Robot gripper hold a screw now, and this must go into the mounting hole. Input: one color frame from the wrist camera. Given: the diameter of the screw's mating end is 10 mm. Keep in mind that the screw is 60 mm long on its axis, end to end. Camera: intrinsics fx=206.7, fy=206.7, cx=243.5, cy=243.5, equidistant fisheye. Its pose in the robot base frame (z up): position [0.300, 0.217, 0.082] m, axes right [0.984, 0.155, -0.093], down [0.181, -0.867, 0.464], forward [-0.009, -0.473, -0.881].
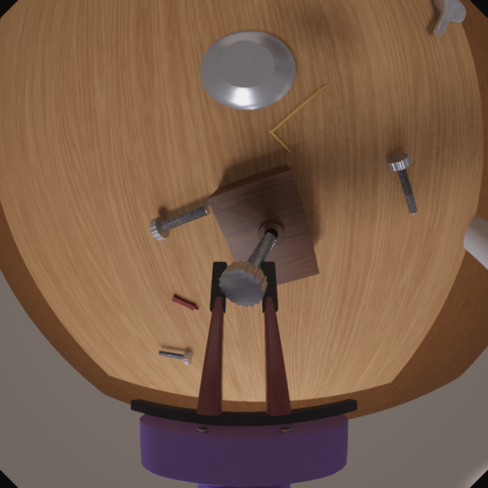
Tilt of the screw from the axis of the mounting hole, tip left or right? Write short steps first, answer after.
Tip at (269, 238)
50 mm back along its center line: (247, 277)
If it were straight, that would be at (270, 280)
The difference has a component of 23.3 px left
At about 1.88 px/mm, that's 23.3 / 1.88 = 12.4 mm
Its back end leans asin(12.4 / 50) = 14° that way, so its tip points right
Final answer: right
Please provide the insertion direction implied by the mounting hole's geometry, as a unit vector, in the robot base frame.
[0.00, 0.00, -1.00]
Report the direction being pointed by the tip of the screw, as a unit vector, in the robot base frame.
[0.25, 0.04, -0.97]
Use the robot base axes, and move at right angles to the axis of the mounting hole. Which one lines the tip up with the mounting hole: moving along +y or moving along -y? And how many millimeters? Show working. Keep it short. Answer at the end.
Move right ≈ 1.6 mm, along [0.97, 0.25, 0.00]
Move farther from the camera ≈ -0.5 mm, along [0.25, -0.97, 0.00]
y: 1.6 × 0.25 + -0.5 × -0.97 = 0.9 mm
Final answer: 0.9 mm +y
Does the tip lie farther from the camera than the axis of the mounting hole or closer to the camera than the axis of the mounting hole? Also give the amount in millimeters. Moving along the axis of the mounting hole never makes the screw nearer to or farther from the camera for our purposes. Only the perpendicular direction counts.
0.5 mm farther
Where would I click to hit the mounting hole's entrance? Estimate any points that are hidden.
(271, 234)
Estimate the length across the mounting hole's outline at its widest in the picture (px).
14
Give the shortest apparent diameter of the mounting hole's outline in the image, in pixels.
12
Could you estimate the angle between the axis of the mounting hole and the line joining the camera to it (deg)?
25
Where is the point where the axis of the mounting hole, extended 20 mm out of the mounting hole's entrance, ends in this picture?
(271, 247)
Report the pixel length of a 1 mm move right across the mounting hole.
1.3
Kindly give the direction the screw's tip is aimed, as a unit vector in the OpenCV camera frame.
[0.34, -0.44, 0.83]
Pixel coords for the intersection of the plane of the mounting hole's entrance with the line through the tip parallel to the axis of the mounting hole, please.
(269, 235)
